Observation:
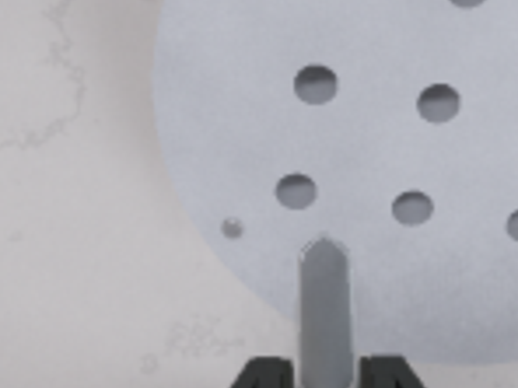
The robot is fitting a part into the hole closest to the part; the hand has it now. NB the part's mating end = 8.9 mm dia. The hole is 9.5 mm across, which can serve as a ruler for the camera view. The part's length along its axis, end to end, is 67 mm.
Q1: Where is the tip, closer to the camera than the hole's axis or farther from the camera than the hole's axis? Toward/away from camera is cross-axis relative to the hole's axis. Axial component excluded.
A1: Farther
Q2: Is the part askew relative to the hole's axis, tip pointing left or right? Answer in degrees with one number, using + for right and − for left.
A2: 0
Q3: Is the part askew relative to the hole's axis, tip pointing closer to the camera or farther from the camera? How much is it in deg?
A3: 2° farther
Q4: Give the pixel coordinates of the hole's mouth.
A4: (315, 85)
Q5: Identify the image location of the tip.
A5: (324, 236)
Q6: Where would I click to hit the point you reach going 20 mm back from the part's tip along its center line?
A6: (325, 304)
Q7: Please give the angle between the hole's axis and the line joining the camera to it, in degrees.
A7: 25
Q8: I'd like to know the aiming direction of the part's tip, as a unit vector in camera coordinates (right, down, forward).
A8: [0.00, -0.47, 0.88]
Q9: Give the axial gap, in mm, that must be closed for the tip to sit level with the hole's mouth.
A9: 51.4 mm
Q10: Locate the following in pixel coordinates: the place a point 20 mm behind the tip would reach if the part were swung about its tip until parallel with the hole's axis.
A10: (325, 307)
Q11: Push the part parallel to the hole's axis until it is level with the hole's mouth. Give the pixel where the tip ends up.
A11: (322, 104)
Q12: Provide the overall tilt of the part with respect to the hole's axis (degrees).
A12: 2
